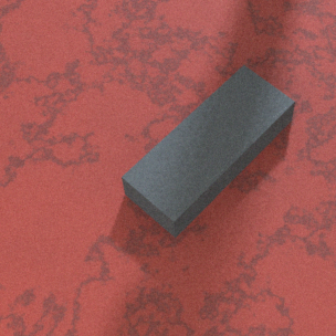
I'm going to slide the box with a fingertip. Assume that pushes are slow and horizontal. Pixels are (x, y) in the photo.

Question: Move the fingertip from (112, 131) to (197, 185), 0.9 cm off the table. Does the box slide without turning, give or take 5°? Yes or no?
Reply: No
